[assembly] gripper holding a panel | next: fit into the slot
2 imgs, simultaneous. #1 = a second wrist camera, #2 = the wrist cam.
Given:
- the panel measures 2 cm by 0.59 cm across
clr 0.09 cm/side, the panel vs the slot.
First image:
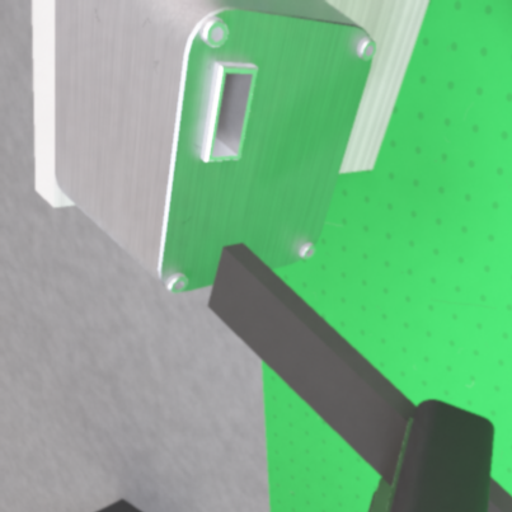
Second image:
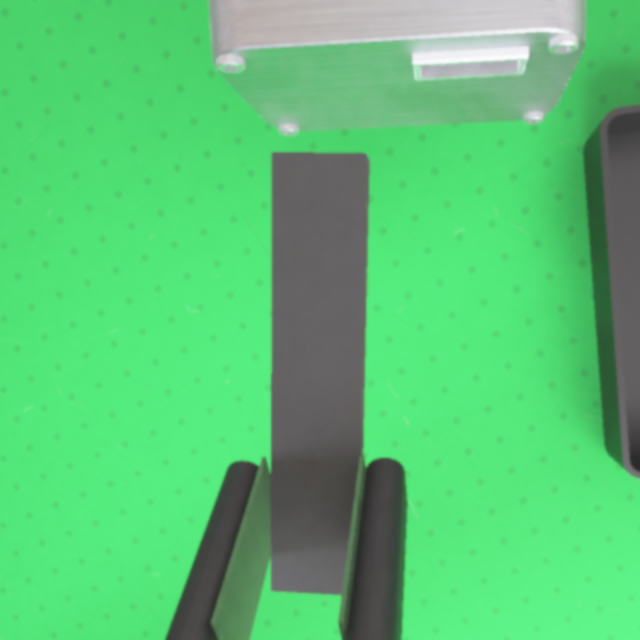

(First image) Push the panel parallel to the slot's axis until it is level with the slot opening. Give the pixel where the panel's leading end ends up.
[174, 230]
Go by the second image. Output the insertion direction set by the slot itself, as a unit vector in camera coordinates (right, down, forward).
[-0.02, -0.99, -0.13]
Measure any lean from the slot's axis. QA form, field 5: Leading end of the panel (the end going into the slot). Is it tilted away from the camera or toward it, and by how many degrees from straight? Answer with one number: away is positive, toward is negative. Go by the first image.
-2°
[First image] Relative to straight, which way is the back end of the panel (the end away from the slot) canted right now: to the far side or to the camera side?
Far side
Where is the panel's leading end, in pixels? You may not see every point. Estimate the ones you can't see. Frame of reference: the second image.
[321, 155]
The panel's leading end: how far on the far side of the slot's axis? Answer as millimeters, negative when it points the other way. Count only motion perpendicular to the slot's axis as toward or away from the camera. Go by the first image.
11.6
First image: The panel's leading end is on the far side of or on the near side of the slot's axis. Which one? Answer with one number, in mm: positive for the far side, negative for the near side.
11.6
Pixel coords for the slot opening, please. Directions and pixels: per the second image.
[469, 69]
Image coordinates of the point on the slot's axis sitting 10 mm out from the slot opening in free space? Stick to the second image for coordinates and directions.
[470, 116]
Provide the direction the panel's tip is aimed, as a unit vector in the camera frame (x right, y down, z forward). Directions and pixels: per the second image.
[0.03, -0.99, -0.14]
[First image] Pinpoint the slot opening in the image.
[232, 116]
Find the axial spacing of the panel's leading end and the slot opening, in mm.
19.7
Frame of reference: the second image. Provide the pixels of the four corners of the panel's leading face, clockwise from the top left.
[271, 151], [366, 152], [370, 159], [278, 158]
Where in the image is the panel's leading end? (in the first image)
[224, 274]
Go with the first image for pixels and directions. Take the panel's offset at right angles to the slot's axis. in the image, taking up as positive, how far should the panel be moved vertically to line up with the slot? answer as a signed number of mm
+31.7 mm
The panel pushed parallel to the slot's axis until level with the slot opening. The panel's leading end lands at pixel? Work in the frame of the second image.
[317, 57]
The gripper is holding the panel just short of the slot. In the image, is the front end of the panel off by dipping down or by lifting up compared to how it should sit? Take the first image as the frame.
up
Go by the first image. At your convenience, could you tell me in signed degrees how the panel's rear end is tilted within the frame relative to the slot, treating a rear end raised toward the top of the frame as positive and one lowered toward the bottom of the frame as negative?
-2°
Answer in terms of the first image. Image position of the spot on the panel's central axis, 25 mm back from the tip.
[289, 337]
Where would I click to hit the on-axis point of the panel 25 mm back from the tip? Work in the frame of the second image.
[320, 275]
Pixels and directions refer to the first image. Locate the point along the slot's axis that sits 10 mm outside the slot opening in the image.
[259, 138]
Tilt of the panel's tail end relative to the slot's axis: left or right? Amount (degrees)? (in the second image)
3° left
